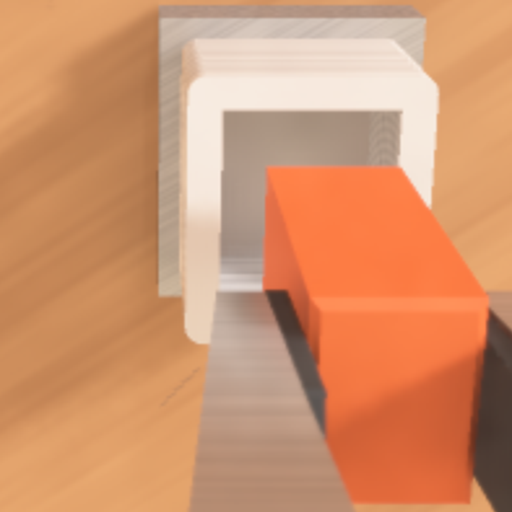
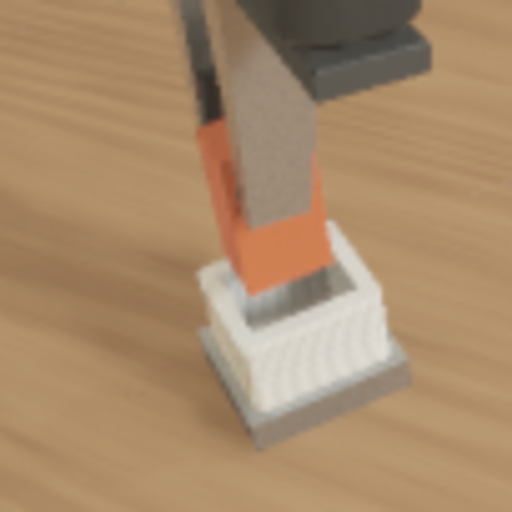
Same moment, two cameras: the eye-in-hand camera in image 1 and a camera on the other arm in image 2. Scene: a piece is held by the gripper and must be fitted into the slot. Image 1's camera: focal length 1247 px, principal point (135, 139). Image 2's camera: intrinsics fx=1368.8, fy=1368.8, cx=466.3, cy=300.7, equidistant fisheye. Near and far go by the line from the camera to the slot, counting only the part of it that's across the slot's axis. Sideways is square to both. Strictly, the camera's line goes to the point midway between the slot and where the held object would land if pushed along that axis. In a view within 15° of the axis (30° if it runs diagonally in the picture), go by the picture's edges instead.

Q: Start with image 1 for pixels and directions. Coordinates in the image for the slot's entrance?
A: (308, 214)
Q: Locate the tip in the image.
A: (328, 247)
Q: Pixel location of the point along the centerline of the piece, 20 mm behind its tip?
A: (358, 320)
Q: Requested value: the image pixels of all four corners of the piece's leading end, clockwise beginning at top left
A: (273, 172), (391, 172), (382, 320), (268, 320)
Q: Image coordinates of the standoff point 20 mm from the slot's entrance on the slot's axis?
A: (333, 278)
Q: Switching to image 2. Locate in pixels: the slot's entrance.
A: (287, 281)
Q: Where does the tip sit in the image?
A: (279, 261)
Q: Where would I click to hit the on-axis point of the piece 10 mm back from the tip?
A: (272, 229)
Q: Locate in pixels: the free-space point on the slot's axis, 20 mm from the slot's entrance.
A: (273, 217)
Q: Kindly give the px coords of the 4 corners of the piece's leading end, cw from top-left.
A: (230, 259), (305, 229), (329, 264), (252, 295)
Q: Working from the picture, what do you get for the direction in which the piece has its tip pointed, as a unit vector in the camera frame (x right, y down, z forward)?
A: [0.05, 0.69, 0.72]
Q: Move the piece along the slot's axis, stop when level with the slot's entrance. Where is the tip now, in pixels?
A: (284, 287)
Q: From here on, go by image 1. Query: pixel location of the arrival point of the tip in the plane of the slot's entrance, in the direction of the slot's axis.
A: (318, 223)
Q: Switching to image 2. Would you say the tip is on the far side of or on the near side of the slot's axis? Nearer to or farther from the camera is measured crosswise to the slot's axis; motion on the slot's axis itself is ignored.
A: Near side
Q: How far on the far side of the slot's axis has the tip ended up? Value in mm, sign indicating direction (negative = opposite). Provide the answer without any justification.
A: -1.6
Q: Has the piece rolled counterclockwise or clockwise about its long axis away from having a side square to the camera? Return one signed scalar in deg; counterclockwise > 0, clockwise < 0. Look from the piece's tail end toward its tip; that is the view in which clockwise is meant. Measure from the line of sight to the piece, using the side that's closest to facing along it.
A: +15
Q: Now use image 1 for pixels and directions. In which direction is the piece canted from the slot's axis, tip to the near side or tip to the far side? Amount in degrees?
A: 0°
